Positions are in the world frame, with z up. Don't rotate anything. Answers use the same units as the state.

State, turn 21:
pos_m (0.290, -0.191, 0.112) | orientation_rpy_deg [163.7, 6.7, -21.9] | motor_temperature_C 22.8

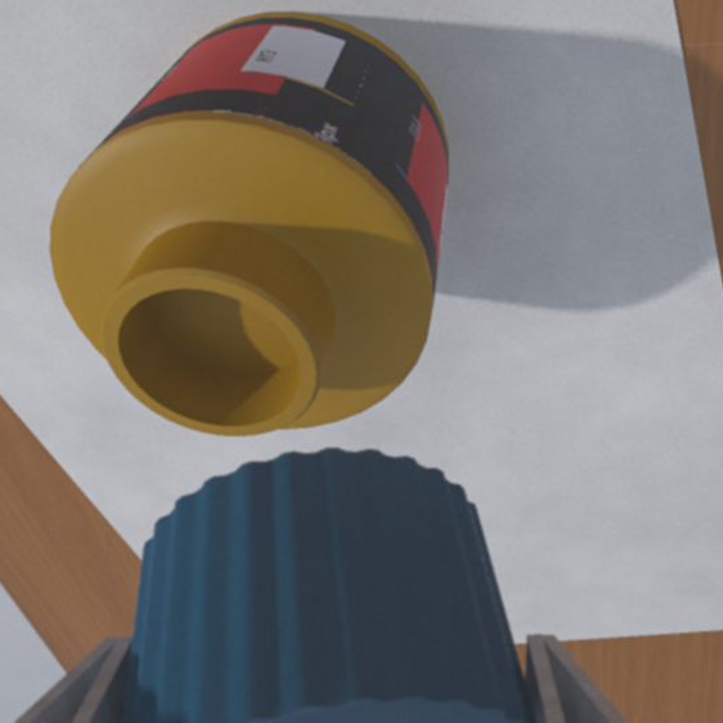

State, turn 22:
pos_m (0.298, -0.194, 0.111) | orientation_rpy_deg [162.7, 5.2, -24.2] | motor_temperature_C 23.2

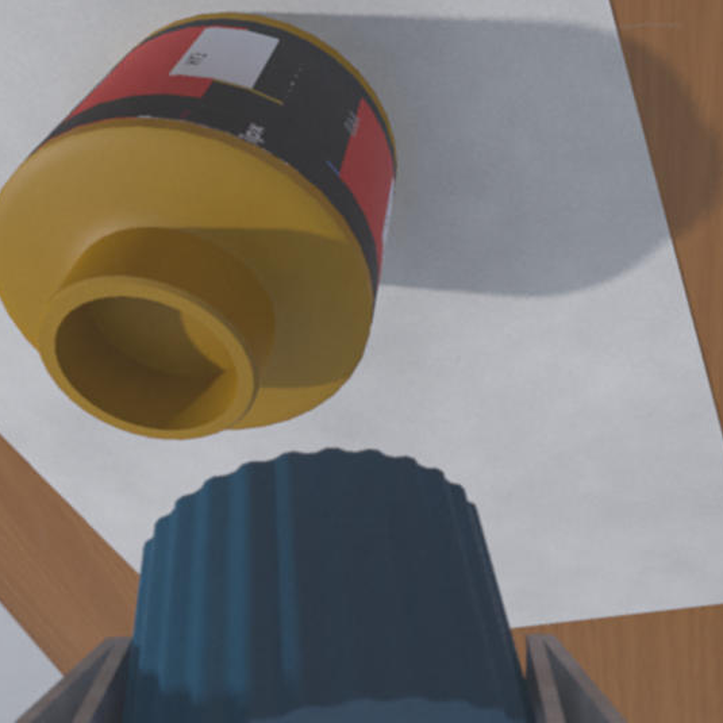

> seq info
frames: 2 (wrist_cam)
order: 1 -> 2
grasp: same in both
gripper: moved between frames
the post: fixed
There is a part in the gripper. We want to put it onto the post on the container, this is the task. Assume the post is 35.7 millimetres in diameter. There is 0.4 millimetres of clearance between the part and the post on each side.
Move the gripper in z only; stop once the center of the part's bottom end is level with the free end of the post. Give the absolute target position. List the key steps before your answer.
Now at (0.298, -0.194, 0.111)
Move by (0.000, 0.000, -0.030)
x: 0.298 + 0.000 = 0.298
y: -0.194 + 0.000 = -0.194
z: 0.111 - 0.030 = 0.081
Answer: (0.298, -0.194, 0.081)

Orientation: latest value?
[162.7, 5.2, -24.2]
